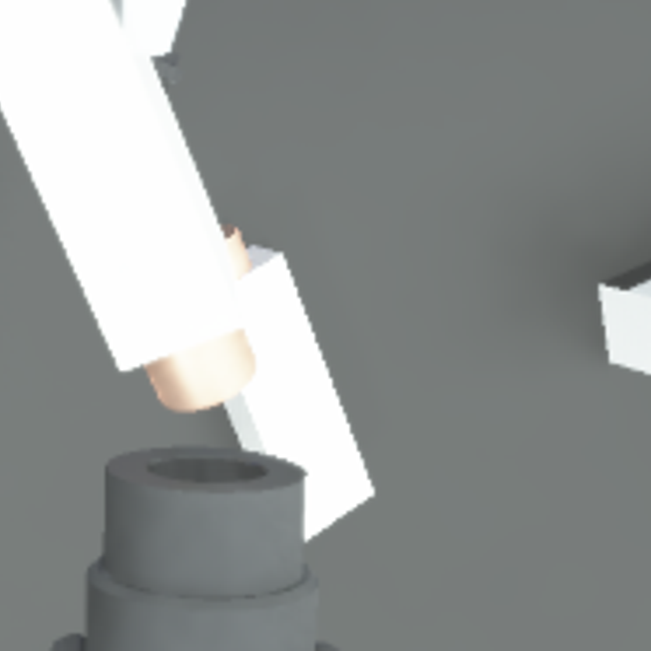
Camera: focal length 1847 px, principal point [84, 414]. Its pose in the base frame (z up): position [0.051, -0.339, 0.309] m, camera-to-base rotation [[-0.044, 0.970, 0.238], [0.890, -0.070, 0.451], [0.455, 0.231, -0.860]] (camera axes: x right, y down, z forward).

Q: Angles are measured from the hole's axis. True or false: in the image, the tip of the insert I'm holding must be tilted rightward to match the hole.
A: False
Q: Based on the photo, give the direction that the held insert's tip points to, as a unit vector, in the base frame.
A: [0.88, 0.47, 0.01]
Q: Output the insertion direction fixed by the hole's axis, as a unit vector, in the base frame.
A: [1.00, 0.00, 0.05]
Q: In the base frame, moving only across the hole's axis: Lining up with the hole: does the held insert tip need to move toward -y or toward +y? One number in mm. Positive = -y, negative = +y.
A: -0.7
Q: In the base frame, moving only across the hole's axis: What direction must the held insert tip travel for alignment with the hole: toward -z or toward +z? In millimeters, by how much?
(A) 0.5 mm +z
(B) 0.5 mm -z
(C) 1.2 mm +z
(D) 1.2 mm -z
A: D
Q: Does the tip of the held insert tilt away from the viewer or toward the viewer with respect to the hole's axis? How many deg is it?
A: Away, 17 degrees
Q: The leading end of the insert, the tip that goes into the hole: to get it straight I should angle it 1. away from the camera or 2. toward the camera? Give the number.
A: 2
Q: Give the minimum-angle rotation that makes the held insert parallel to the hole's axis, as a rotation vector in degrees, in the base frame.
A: [1, -2, -28]
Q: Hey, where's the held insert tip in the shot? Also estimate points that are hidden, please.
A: [210, 383]
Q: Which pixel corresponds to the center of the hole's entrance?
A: [206, 468]
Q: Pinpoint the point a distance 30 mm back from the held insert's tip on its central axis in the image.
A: [78, 76]
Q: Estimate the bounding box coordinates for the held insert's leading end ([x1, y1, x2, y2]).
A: [163, 356, 256, 411]
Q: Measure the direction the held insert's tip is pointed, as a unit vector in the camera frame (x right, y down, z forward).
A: [0.39, 0.83, 0.41]
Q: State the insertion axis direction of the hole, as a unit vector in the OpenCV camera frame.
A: [-0.02, 0.98, 0.20]
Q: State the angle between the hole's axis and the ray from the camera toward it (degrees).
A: 77 degrees
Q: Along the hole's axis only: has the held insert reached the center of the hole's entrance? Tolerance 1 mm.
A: No
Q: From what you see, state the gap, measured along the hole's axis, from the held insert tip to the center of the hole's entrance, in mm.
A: 8.0 mm
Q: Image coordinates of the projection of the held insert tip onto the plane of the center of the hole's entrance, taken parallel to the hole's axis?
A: [206, 472]
